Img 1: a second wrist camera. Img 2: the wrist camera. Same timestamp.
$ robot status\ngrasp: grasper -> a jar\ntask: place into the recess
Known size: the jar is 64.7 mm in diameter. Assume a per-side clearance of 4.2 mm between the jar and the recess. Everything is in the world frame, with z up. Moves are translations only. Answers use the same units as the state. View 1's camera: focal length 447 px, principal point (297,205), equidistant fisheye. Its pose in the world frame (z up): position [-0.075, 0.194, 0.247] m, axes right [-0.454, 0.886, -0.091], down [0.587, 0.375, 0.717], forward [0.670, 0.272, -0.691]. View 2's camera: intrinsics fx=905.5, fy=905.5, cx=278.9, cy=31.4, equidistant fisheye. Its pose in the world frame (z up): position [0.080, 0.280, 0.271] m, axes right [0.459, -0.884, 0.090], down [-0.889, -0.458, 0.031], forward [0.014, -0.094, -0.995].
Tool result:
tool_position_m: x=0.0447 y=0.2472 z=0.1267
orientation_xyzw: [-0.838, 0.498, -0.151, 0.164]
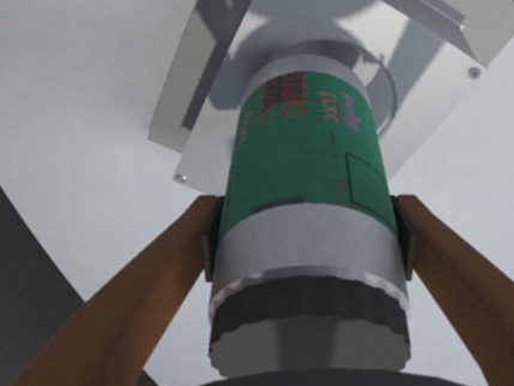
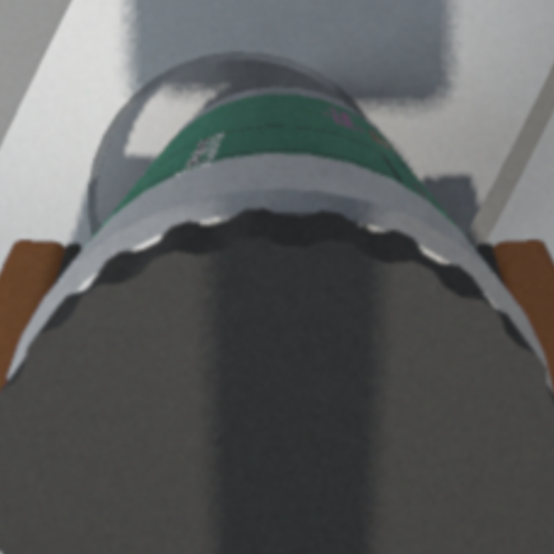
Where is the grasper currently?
x=0.0447 y=0.2472 z=0.1267

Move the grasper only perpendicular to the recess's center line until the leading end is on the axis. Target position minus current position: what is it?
x=-0.0026 y=0.0085 z=0.0000
